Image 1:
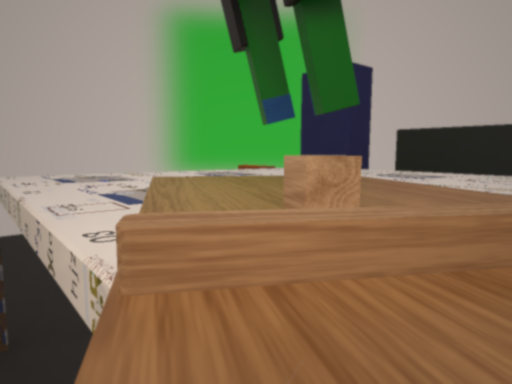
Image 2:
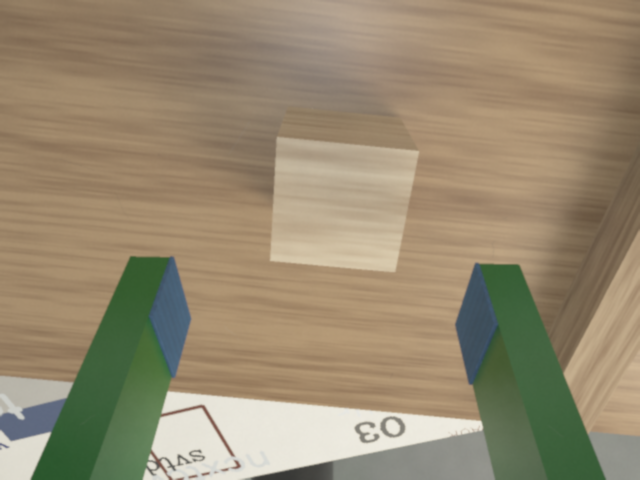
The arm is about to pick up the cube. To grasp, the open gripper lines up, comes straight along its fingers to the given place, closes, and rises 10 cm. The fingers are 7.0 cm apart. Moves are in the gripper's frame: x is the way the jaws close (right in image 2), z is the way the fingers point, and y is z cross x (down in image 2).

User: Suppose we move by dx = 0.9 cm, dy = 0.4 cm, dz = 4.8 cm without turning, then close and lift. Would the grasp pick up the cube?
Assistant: Yes

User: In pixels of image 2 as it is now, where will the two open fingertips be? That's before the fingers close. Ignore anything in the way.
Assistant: [247, 188] and [460, 192]

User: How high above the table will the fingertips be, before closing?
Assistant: 1.7 cm

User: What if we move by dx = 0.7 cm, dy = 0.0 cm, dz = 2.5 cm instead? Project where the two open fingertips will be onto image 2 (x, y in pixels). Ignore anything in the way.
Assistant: [227, 224] and [470, 229]

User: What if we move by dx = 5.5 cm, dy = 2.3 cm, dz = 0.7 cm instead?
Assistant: [390, 327] and [631, 333]

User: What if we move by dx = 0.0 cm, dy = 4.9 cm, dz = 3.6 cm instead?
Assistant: [229, 304] and [416, 308]

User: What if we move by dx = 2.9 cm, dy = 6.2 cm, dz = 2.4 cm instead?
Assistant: [306, 350] and [493, 355]
